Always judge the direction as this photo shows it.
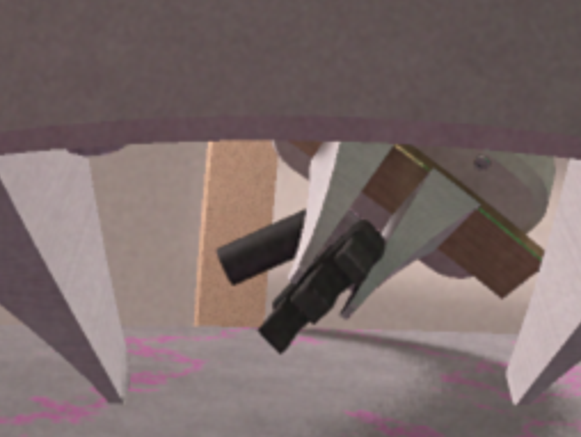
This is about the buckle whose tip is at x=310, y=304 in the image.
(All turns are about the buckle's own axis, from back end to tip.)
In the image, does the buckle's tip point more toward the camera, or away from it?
toward
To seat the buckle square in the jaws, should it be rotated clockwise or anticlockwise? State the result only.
anticlockwise
